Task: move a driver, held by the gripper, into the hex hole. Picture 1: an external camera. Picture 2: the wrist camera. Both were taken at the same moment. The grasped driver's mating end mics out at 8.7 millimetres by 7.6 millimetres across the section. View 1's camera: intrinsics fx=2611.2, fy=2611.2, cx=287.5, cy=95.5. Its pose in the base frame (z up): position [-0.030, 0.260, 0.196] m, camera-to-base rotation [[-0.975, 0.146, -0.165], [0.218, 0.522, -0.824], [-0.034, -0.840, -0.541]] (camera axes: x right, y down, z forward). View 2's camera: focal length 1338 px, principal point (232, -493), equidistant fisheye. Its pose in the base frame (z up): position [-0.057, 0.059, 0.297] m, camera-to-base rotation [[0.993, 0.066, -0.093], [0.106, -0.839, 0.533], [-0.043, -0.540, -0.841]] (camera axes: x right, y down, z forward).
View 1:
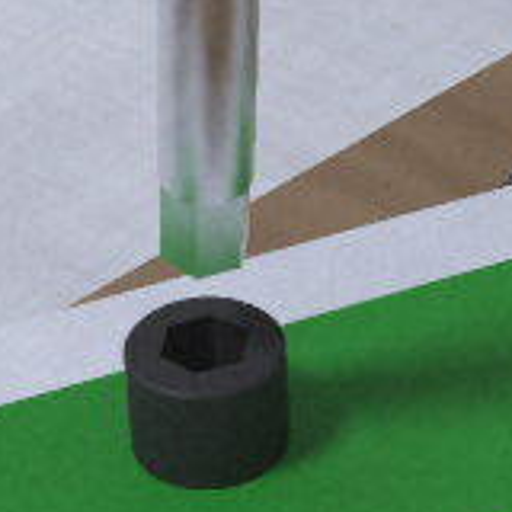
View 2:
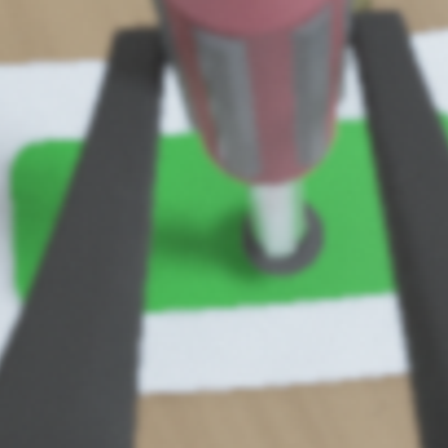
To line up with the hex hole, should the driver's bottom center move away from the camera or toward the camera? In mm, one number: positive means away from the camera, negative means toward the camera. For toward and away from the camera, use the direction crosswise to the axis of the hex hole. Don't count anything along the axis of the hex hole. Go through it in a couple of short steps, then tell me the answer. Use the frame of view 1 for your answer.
Bottom at (204, 250), hex hole at (204, 343)
Gap along the axis ≈ 10.7 mm
Pushed straight in, it lands at (210, 341)
Its miss has a component of 1.4 px away from the camera
Scale that way ≈ 6.54 px/mm
Offset = 1.4 / 6.54 = 0.2 mm
Final answer: -0.2
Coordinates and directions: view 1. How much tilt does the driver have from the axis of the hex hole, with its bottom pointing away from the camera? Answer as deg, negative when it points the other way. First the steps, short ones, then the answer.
Bottom at (204, 250)
20 mm back along its center line: (206, 89)
If it were straight, that would be at (193, 67)
The difference has a component of 19.9 px toward the camera
At about 6.08 px/mm, that's 19.9 / 6.08 = 3.3 mm
Its tail end leans asin(3.3 / 20) = 9° that way, so its bottom points away from the camera
Final answer: 9
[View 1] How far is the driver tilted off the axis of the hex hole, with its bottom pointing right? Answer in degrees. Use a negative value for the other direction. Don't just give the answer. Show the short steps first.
Bottom at (204, 250)
20 mm back along its center line: (206, 89)
If it were straight, that would be at (193, 67)
The difference has a component of 12.3 px right
At about 11.38 px/mm, that's 12.3 / 11.38 = 1.1 mm
Its tail end leans asin(1.1 / 20) = 3° that way, so its bottom points left
Final answer: -3
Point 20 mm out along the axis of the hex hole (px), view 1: (193, 169)
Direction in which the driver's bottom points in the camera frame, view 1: [-0.03, 0.74, 0.67]
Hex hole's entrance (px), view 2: (283, 235)
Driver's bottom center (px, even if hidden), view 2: (279, 234)
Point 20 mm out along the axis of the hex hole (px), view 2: (282, 232)
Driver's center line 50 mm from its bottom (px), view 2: (271, 163)
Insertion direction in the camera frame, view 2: [0.04, 0.54, 0.84]
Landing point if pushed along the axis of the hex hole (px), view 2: (279, 236)
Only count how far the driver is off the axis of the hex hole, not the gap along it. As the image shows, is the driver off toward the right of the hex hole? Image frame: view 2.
No
